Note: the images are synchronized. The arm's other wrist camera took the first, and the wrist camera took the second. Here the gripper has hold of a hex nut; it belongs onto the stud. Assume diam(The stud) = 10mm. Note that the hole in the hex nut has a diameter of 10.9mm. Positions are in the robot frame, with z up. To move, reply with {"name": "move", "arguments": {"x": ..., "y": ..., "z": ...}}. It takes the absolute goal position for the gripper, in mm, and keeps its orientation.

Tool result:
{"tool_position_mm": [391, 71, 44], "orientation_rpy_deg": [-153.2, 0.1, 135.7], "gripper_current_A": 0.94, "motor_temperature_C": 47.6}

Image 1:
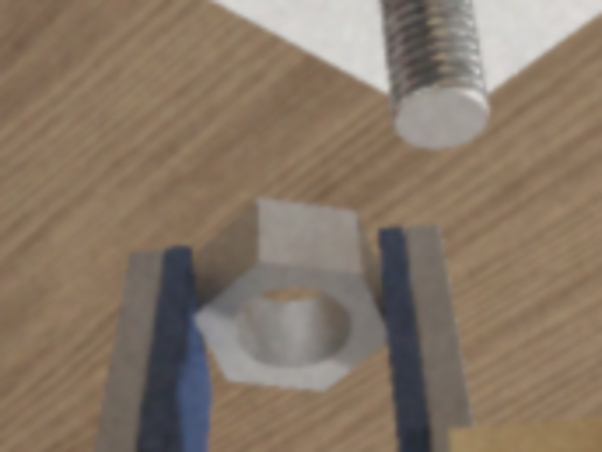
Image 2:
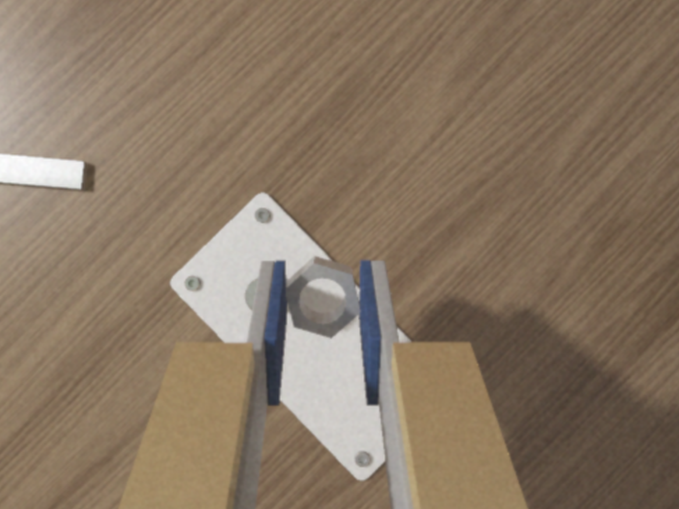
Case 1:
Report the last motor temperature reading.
47.6 C
